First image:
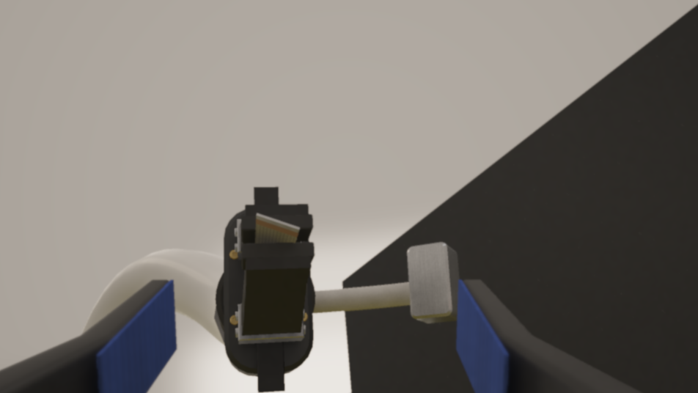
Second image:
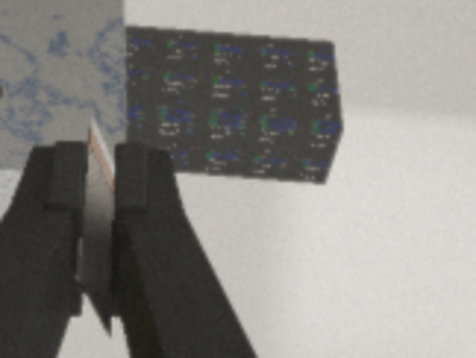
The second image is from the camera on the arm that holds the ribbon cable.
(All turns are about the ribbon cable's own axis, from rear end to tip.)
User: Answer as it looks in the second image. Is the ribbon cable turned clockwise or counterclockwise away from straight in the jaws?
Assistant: counterclockwise

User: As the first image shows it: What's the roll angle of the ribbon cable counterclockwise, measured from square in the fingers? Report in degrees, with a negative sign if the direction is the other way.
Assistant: -21

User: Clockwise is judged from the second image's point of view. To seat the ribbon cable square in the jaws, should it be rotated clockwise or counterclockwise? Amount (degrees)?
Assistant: clockwise, 21°
